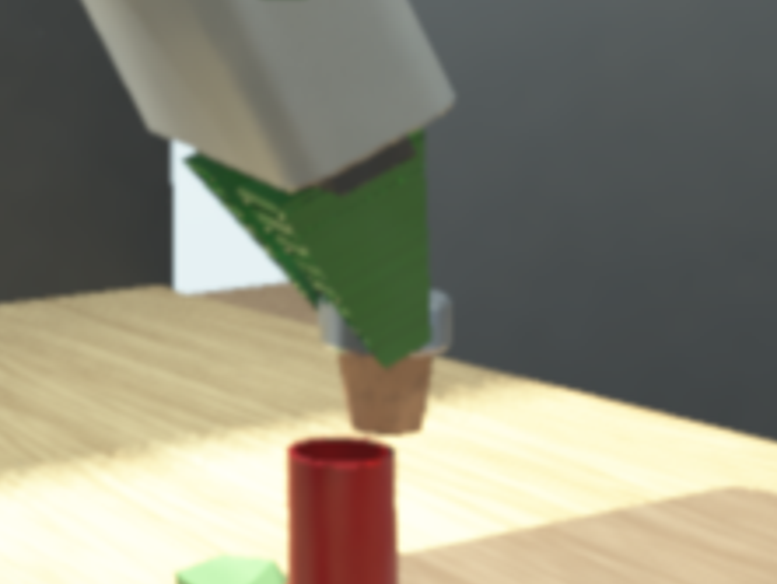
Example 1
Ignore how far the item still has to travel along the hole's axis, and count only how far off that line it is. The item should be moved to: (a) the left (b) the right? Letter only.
a
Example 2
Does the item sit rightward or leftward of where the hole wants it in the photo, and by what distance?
Rightward, 8.9 mm
